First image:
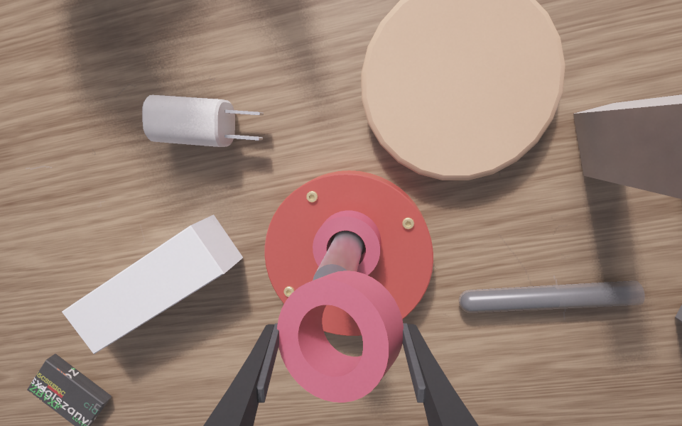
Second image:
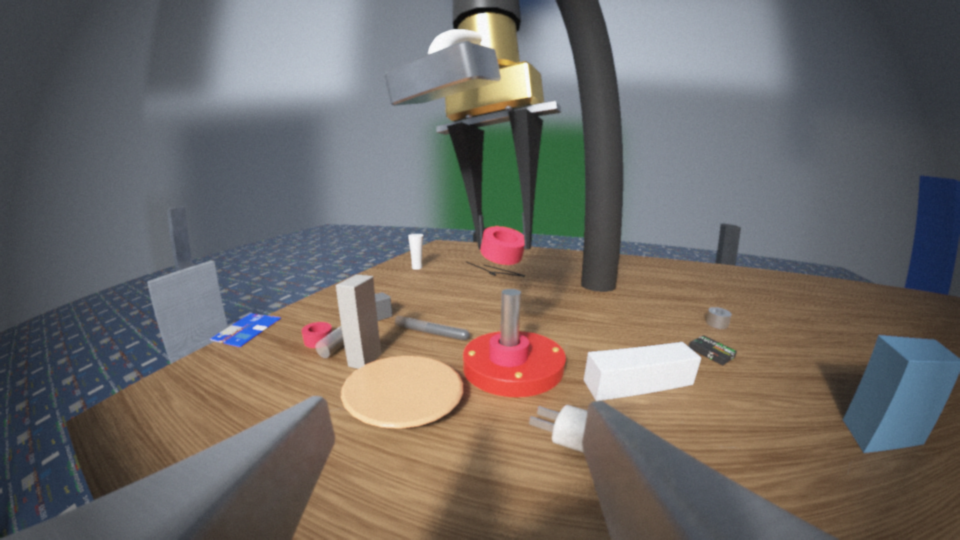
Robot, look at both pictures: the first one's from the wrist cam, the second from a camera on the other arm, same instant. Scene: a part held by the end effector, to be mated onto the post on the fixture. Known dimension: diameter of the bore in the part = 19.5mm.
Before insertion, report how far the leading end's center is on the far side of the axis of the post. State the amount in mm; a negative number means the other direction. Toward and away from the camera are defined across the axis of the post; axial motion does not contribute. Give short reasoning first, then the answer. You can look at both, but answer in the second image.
The second image: leading end at (501, 253), post at (511, 292)
The first image: leading end at (350, 324), post at (332, 283)
Let g be the gap along the axis, d the offset away from the second image's camera, and s the offset to the right in the second image
s ≈ -8.7 mm
In the second image it looks 29.9 mm out along the axis: 0.94 g + 0.33 d + 0.01 s = 29.9
In the first image it looks 9.7 mm across the axis (right is positive): 0.7 d - 0.71 s = 9.7
Solving: g = 30.1 mm, d = 5.0 mm
Answer: 5.0
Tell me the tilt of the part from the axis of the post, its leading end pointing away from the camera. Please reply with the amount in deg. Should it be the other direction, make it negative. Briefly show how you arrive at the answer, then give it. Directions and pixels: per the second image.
If it were straight, the part would be seen about 77° from end-on
It's seen about 62° from end-on
Its tail end leans 77 - 62 = 15° closer to the camera, so its leading end points farther from the camera
Answer: 15
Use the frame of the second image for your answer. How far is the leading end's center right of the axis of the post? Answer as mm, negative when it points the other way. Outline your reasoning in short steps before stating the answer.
Leading end at (501, 253), post at (511, 292)
Gap along the axis ≈ 30.0 mm
Pushed straight on, it lands at (500, 289)
Its miss has a component of 10.8 px left
Scale that way ≈ 1.24 px/mm
Offset = 10.8 / 1.24 = 8.7 mm
Answer: -8.7
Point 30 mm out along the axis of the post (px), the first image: (318, 319)
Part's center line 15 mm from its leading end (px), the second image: (505, 236)
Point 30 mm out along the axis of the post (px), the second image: (512, 255)
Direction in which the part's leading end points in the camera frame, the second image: [-0.17, 0.83, 0.53]
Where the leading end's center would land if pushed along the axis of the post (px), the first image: (358, 287)
